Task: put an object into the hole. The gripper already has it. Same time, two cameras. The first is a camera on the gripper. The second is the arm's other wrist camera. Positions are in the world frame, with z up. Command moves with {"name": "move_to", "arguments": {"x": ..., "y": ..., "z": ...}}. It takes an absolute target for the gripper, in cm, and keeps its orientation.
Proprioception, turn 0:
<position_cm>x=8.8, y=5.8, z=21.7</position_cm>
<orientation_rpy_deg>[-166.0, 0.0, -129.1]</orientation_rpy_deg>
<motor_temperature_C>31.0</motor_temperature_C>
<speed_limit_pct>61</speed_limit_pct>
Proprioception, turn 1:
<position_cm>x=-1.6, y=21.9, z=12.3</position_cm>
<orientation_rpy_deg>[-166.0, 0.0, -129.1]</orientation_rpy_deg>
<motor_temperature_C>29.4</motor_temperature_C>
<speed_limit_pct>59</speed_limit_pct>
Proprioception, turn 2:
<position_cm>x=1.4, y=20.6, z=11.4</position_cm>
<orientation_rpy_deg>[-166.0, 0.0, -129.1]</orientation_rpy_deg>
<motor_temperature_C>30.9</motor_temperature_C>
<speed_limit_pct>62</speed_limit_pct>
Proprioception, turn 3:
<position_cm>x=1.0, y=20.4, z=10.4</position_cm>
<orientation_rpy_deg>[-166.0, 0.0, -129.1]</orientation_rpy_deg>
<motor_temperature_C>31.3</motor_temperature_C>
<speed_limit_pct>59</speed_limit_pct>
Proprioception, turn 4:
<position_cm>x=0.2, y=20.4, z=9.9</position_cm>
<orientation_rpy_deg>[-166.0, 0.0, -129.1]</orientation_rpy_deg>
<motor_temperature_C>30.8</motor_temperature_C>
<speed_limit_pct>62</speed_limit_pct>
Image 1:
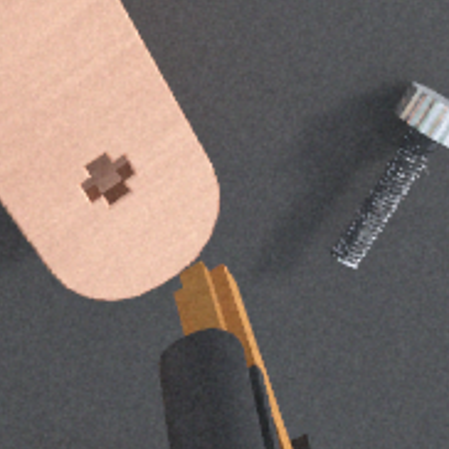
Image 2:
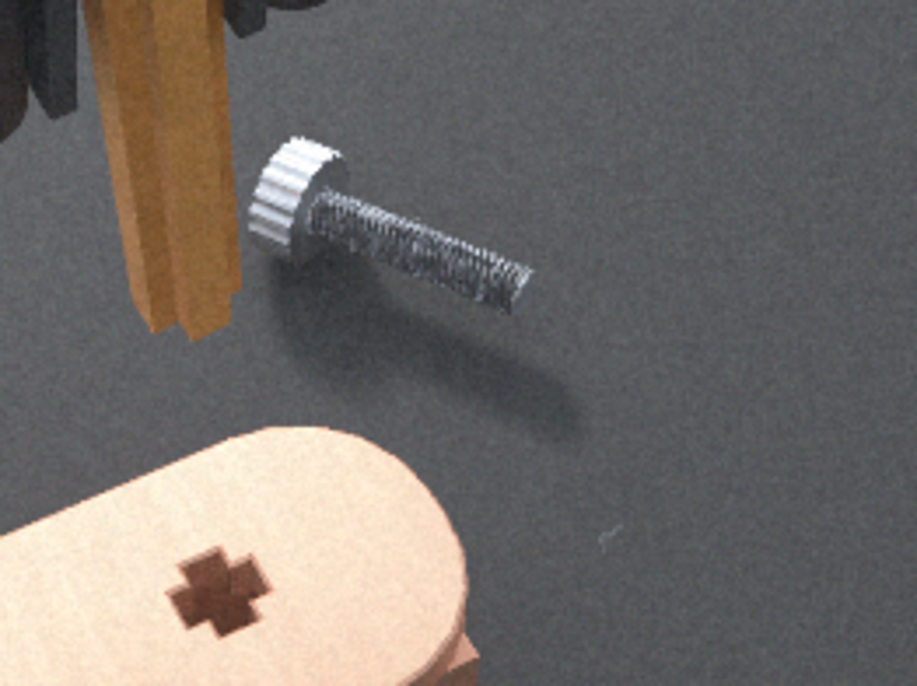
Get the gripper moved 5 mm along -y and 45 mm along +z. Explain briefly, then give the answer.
Now at x=0.2, y=20.4, z=9.9
Move by x=0.0, y=-0.5, z=4.5
x: 0.2 + 0.0 = 0.2
y: 20.4 - 0.5 = 19.9
z: 9.9 + 4.5 = 14.4
=> {"name": "move_to", "arguments": {"x": 0.2, "y": 19.9, "z": 14.4}}

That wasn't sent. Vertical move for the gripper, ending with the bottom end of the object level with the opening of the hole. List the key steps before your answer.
Now at x=0.2, y=20.4, z=9.9
Move by x=0.0, y=0.0, z=-3.7
x: 0.2 + 0.0 = 0.2
y: 20.4 + 0.0 = 20.4
z: 9.9 - 3.7 = 6.2
=> {"name": "move_to", "arguments": {"x": 0.2, "y": 20.4, "z": 6.2}}

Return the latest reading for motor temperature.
30.8 C
